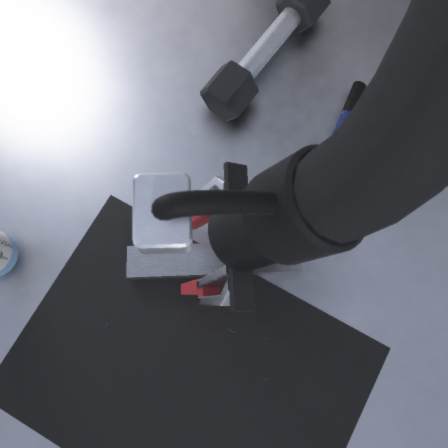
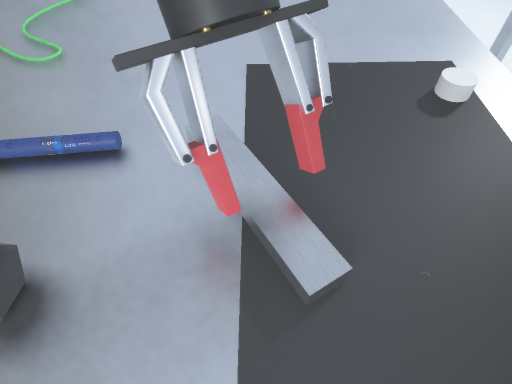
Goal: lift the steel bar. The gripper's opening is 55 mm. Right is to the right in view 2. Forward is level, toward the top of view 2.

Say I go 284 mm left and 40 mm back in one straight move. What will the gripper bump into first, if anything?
The dumbbell
